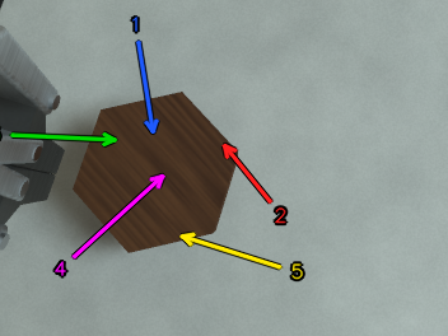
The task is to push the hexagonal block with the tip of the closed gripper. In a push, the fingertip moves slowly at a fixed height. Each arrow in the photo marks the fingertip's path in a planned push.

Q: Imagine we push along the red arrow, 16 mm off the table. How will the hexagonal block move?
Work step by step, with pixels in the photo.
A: The push goes from (270, 201) to (224, 145).
In the photo, it goes mostly up.
The center of mass is at (161, 173).
The push's line passes right of the center of mass.
Pushing up, right of the center of mass, turns it counterclockwise.
Answer: It slides, and turns counterclockwise by about 15° (seen from above).
